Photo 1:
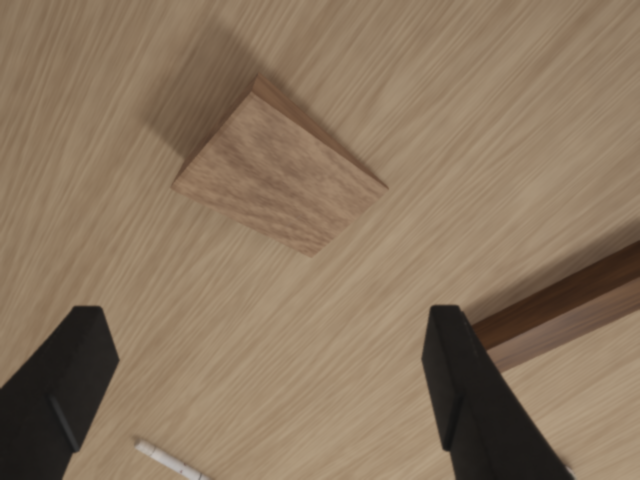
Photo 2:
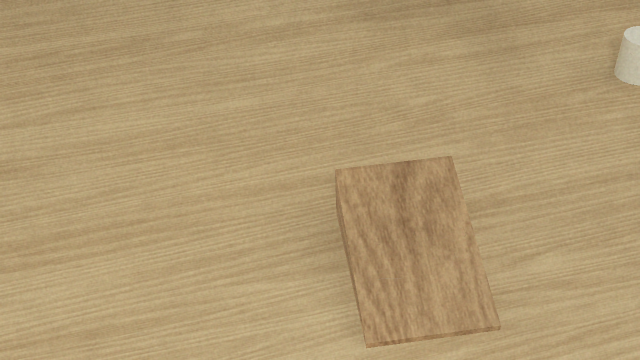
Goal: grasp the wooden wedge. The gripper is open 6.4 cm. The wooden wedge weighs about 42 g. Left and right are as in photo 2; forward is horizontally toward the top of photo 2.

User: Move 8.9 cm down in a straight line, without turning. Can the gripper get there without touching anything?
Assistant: Yes.
